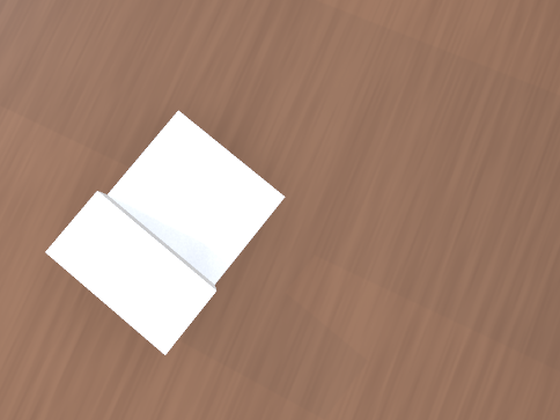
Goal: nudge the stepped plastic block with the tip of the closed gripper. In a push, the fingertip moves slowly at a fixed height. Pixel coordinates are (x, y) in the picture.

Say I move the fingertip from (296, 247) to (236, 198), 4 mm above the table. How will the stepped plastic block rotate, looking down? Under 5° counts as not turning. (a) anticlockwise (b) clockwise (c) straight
a
